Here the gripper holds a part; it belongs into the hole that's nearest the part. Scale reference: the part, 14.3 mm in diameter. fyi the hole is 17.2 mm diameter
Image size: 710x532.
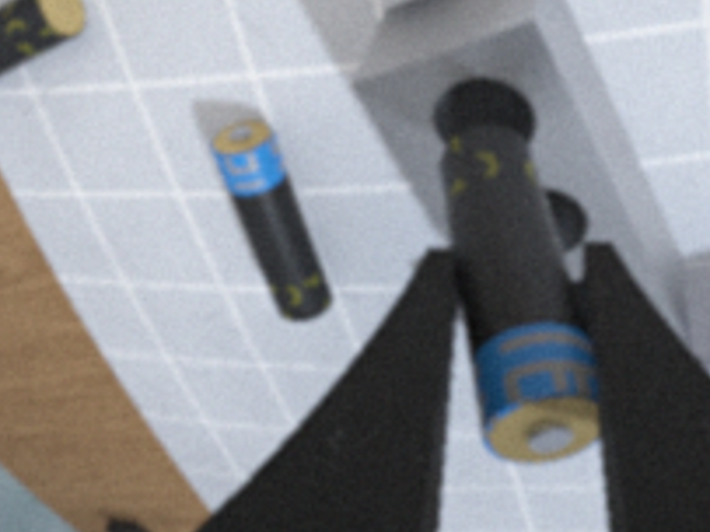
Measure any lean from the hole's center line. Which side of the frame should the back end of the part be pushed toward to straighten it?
Left

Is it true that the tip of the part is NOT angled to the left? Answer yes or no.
no

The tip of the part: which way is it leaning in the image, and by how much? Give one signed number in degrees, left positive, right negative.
14°

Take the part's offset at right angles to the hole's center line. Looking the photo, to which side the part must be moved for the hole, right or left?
Left
